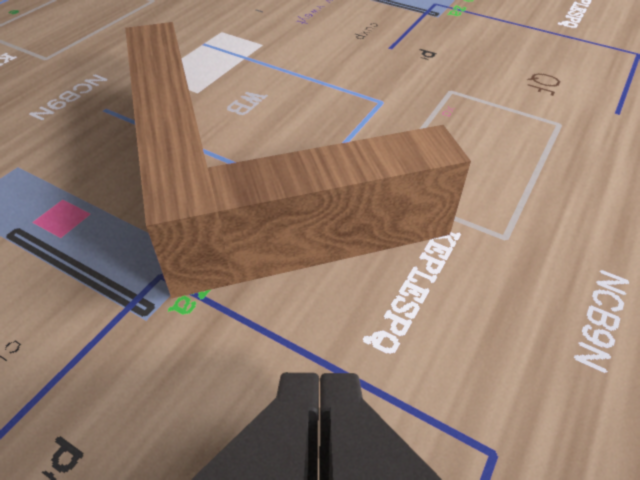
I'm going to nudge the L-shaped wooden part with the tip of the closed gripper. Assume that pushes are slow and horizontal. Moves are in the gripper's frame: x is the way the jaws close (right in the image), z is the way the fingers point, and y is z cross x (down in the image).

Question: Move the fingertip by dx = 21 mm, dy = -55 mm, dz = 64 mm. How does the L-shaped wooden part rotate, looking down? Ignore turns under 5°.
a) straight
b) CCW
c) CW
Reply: b

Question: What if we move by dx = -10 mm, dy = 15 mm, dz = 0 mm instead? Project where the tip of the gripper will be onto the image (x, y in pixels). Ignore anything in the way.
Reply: [277, 469]

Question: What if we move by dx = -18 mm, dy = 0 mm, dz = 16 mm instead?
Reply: [253, 384]
